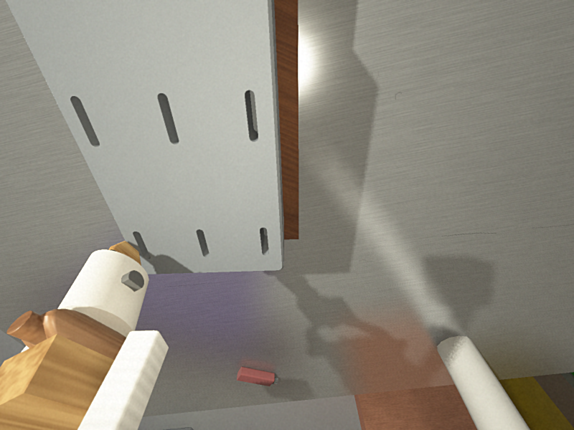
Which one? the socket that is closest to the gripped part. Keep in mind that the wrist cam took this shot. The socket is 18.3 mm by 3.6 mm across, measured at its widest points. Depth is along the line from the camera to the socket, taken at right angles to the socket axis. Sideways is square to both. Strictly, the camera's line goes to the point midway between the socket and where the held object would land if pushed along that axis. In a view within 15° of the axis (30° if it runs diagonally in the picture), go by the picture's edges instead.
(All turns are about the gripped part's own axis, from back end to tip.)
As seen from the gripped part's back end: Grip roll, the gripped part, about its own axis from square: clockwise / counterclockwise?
counterclockwise
